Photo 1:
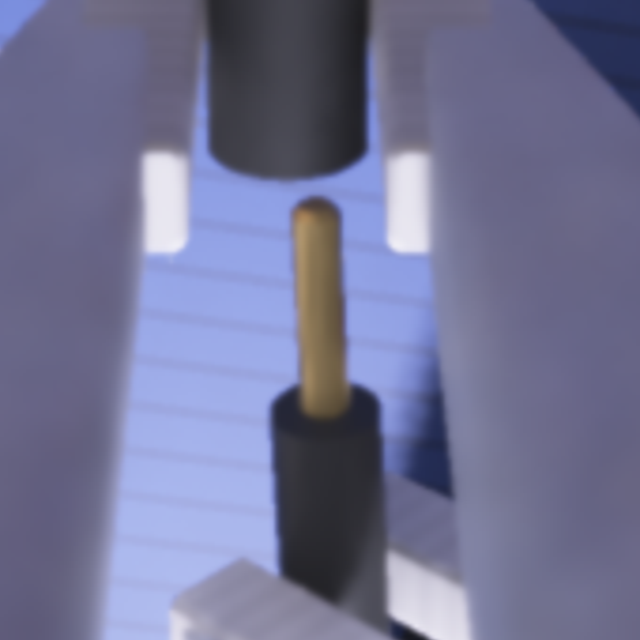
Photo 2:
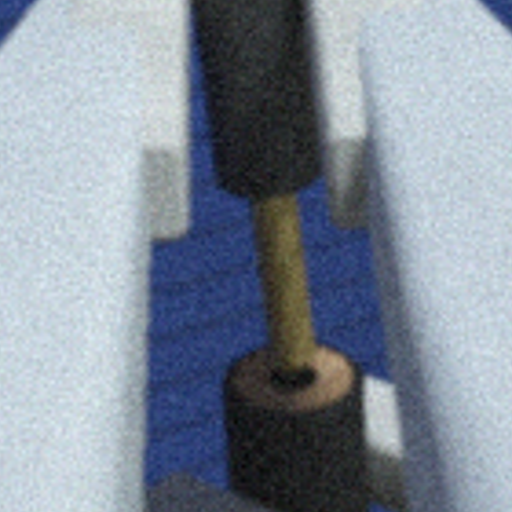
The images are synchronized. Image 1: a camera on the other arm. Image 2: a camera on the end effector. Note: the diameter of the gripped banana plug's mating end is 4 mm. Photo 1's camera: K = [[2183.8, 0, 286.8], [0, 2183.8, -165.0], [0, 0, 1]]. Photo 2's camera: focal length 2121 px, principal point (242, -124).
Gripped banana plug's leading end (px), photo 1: (315, 204)
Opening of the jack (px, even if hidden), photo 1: (288, 150)
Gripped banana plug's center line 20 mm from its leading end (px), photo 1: (326, 431)
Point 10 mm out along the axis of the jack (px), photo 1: (288, 269)
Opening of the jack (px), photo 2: (292, 377)
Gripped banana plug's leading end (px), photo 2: (293, 360)
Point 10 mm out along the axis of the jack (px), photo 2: (287, 276)
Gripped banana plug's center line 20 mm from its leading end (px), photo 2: (266, 151)
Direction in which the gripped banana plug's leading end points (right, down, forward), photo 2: [0.12, 0.93, 0.34]
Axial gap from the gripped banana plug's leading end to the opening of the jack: 3.6 mm
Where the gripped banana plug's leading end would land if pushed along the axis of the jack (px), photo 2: (294, 396)
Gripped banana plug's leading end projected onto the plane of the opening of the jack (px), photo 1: (315, 161)
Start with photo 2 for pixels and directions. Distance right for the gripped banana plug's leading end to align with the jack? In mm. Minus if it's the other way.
-0.1
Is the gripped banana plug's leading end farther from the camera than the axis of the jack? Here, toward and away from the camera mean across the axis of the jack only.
No
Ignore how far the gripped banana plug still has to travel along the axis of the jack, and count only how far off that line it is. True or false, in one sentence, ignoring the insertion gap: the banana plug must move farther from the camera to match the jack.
True, it must move farther from the camera.
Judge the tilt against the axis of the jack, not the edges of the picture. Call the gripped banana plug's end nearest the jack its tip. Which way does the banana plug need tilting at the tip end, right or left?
Left
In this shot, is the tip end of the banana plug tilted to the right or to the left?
It's tilted to the right.
